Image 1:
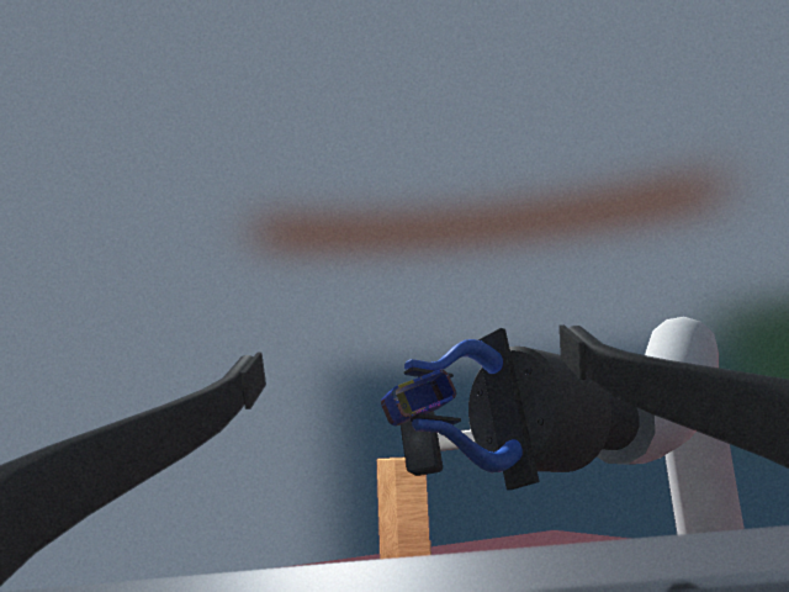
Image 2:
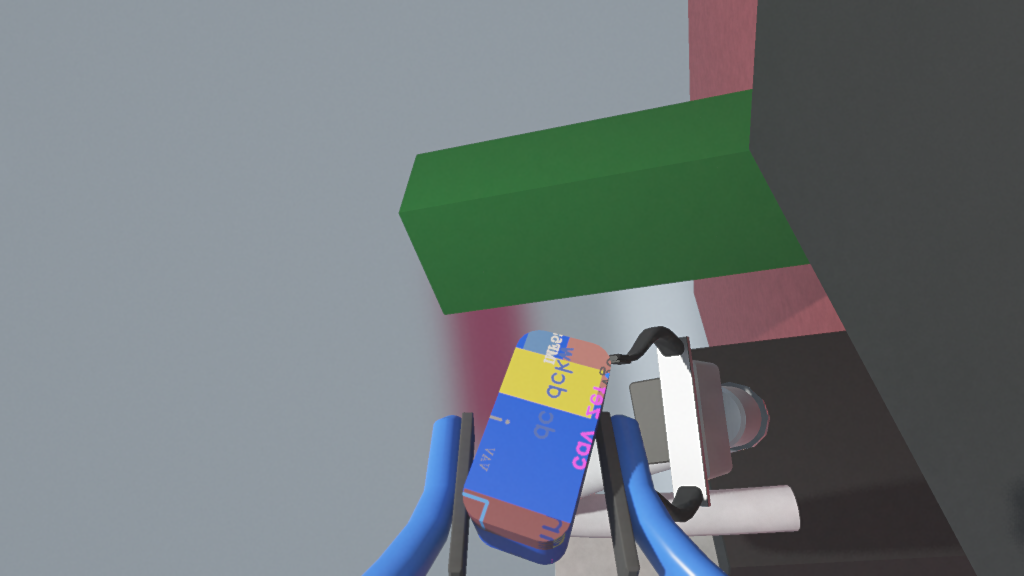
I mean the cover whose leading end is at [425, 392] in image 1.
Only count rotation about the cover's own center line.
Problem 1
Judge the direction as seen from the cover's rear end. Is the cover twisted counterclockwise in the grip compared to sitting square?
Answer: No
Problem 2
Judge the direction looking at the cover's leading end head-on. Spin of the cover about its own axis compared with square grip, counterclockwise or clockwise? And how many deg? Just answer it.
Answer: Counterclockwise, 19°
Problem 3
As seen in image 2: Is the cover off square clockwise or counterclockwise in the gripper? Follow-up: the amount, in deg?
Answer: Clockwise, 19°
